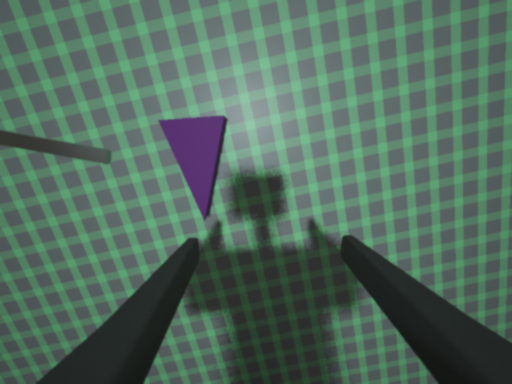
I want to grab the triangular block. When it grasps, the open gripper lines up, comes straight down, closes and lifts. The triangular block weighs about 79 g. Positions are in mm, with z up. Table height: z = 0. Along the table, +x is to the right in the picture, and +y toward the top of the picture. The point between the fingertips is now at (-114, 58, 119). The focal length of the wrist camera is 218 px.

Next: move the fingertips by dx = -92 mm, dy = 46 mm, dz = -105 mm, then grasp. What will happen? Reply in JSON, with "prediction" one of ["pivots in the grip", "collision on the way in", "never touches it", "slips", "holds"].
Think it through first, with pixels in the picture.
Open fingertips: (128, 157) and (211, 156)
Their height above the table: 14 mm
Way in: a finger hits the triangular block at (212, 151).
Answer: {"prediction": "collision on the way in"}
